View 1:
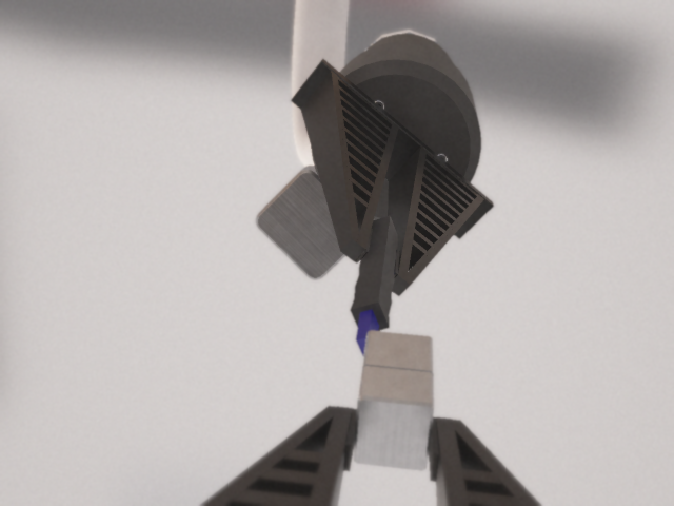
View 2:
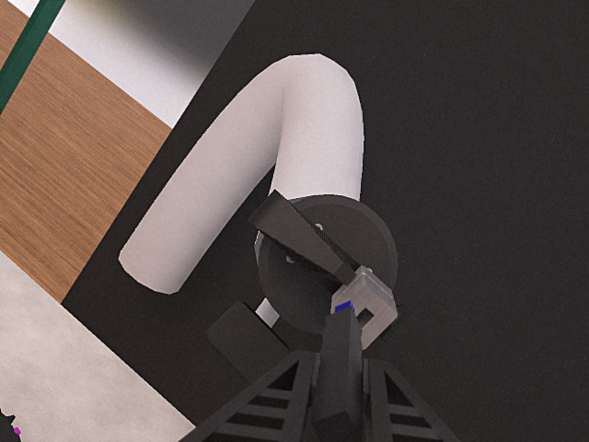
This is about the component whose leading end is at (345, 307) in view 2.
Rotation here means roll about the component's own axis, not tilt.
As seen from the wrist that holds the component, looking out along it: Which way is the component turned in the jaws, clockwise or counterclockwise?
counterclockwise
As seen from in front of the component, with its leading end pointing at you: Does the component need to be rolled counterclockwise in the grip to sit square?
yes
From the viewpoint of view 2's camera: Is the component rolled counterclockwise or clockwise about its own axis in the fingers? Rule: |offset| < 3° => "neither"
counterclockwise
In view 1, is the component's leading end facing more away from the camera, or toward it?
toward
